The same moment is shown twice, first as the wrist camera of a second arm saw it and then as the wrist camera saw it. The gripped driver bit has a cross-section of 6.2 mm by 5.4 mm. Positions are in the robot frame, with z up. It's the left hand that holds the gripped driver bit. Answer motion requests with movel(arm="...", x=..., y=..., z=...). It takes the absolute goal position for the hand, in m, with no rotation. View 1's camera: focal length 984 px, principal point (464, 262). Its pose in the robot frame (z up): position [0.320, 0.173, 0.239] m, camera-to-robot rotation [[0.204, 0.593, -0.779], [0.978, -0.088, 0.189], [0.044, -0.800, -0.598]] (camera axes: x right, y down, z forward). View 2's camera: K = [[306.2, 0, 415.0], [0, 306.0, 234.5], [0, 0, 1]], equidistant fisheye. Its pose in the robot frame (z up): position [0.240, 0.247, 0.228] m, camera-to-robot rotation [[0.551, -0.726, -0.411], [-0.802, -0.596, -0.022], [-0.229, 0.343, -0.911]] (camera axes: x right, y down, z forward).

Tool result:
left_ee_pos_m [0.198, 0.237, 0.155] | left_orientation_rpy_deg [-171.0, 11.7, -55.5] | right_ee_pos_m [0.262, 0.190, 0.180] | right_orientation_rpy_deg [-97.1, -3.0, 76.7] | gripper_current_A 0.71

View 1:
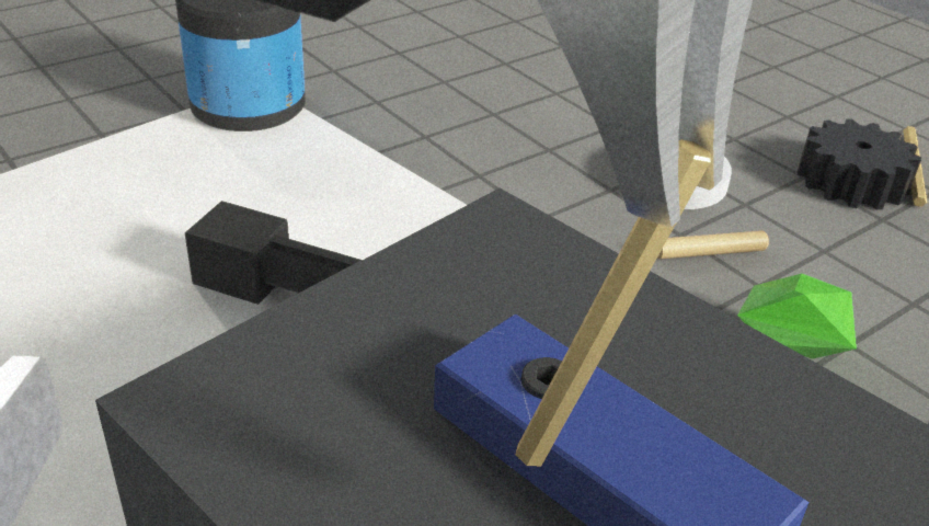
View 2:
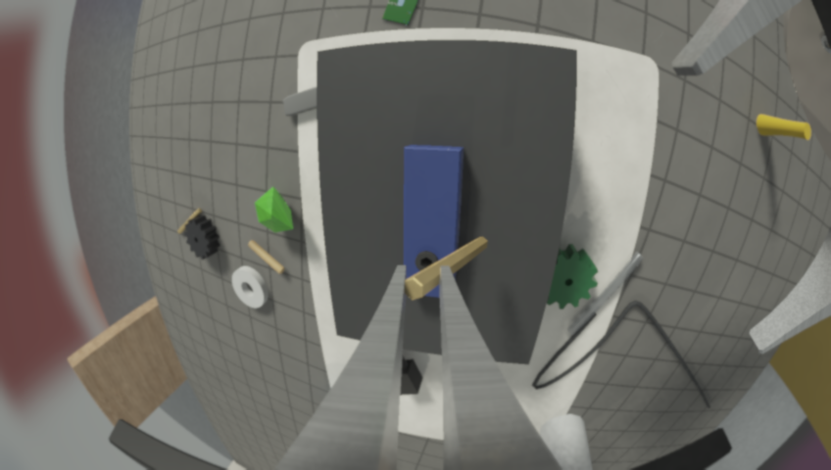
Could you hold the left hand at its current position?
movel(arm="left", x=0.198, y=0.237, z=0.155)
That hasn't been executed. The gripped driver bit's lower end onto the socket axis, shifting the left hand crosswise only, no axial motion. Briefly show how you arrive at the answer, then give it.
Now at [0.198, 0.237, 0.155]
Move by [-0.029, 0.013, 0.000]
x: 0.198 - 0.029 = 0.169
y: 0.237 + 0.013 = 0.250
z: 0.155 + 0.000 = 0.155
Answer: movel(arm="left", x=0.169, y=0.250, z=0.155)
